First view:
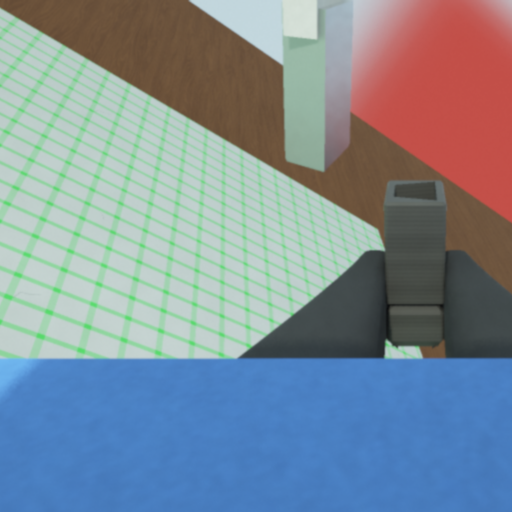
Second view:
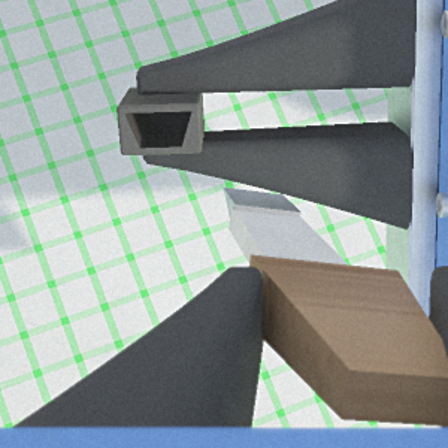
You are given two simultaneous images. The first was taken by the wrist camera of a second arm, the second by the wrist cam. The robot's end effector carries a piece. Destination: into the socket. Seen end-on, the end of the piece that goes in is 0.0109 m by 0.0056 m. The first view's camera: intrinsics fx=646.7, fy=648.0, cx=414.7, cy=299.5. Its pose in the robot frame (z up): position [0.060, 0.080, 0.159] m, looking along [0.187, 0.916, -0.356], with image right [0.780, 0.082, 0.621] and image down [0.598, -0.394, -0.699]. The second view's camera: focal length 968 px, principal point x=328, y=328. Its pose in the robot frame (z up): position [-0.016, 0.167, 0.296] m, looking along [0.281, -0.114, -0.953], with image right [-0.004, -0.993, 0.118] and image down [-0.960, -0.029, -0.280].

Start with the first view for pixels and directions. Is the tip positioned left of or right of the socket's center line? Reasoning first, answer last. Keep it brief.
Tip at x=316, y=156, socket at x=415, y=190
Gap along the axis ≈ 8.3 mm
Pushed straight in, it lands at x=320, y=219
Its miss has a component of 95.2 px left
Scale that way ≈ 7.02 px/mm
Offset = 95.2 / 7.02 = 13.6 mm
Answer: left

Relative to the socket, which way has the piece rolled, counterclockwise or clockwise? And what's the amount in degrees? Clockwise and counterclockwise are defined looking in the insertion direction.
clockwise, 10°

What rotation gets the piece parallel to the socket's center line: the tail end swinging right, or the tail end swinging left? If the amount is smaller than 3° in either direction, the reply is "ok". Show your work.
Tip at x=316, y=156
10 mm back along its center line: x=316, y=74
If it were straight, that would be at x=311, y=72
The difference has a component of 5.9 px right
At about 8.43 px/mm, that's 5.9 / 8.43 = 0.7 mm
Its tail end leans asin(0.7 / 10) = 4° that way, so its tip points left
Answer: left

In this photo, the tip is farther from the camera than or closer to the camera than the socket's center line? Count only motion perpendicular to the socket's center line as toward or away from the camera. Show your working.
Tip at x=316, y=156, socket at x=415, y=190
Gap along the axis ≈ 8.3 mm
Pushed straight in, it lands at x=320, y=219
Its miss has a component of 27.0 px closer to the camera
Scale that way ≈ 1.81 px/mm
Offset = 27.0 / 1.81 = 14.9 mm
Answer: closer

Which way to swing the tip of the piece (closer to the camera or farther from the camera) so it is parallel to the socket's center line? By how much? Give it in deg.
closer, 7°
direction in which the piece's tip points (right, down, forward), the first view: [-0.08, 0.86, 0.50]
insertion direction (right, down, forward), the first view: [0.00, 0.92, 0.39]
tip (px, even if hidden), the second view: x=250, y=205
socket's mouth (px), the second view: x=159, y=130
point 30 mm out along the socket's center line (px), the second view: x=146, y=167
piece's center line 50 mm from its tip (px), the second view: x=304, y=273
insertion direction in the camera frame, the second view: [-0.09, -0.38, 0.92]
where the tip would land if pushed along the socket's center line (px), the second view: x=249, y=194

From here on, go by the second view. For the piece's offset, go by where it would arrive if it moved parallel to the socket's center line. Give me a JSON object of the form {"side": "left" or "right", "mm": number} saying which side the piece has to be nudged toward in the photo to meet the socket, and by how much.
{"side": "left", "mm": 16.0}
